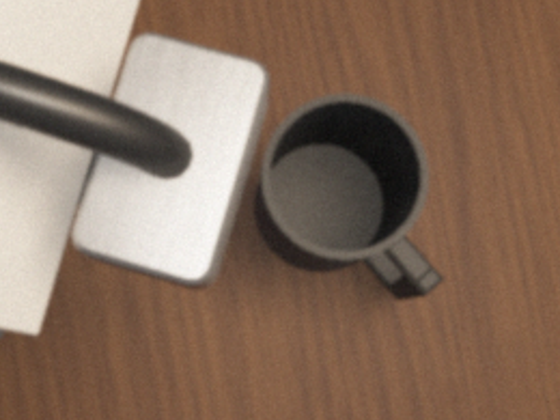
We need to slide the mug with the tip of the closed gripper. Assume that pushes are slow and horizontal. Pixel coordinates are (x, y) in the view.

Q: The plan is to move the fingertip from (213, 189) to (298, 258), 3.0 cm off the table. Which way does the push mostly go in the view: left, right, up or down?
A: right

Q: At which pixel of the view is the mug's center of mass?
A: (338, 204)

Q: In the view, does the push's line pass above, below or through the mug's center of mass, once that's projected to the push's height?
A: Below it

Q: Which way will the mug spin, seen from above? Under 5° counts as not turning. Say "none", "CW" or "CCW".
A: CCW
